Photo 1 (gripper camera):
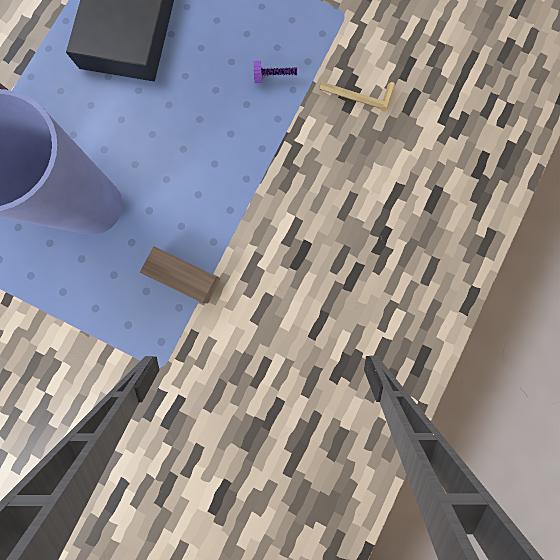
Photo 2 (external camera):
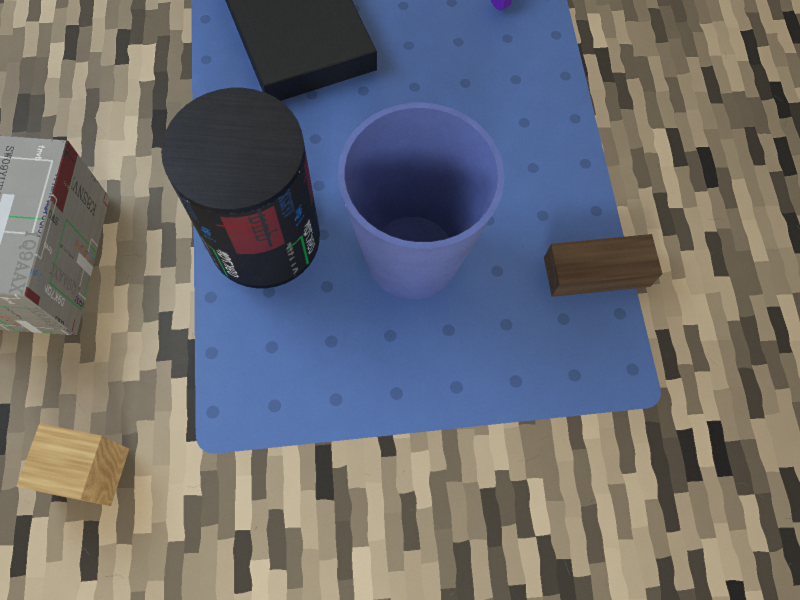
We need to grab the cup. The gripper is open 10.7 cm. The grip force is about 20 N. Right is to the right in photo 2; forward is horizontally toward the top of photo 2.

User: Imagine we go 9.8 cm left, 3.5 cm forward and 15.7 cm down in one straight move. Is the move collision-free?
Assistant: No.
